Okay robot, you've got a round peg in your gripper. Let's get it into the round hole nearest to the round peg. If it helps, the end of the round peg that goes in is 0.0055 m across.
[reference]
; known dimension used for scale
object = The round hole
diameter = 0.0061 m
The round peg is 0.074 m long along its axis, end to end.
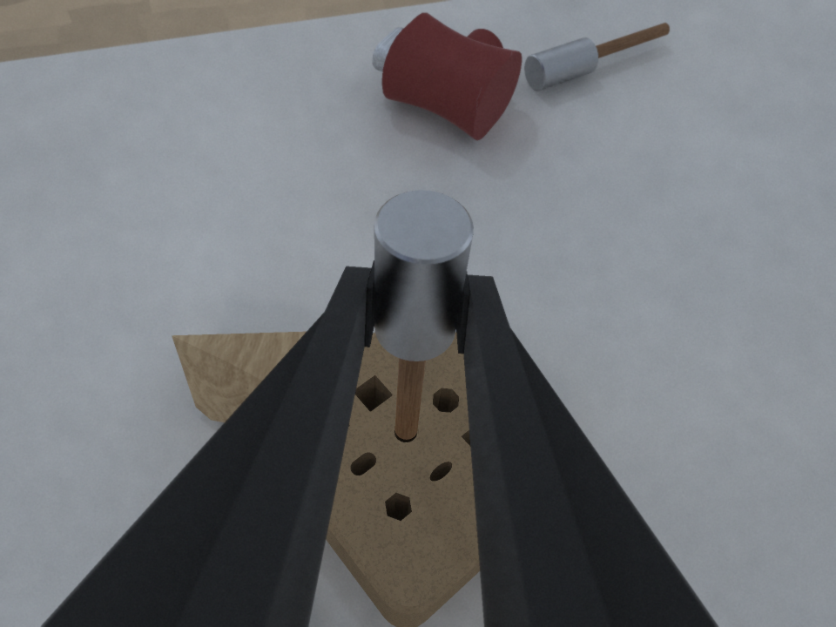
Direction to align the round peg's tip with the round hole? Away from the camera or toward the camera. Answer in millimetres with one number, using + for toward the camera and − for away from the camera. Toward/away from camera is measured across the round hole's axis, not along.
-4.1
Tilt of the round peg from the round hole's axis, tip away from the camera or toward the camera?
Toward
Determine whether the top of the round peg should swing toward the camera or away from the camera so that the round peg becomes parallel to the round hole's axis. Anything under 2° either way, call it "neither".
Toward
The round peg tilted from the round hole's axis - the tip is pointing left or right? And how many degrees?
0°
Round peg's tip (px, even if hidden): (406, 430)
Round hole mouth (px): (405, 431)
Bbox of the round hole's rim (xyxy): [394, 420, 417, 442]
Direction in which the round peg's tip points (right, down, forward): [-0.05, 0.57, 0.82]
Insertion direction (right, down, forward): [-0.04, 0.53, 0.85]
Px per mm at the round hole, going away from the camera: 3.6
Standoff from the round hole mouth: 10.9 mm
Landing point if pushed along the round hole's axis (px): (404, 446)
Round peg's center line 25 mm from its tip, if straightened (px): (409, 385)
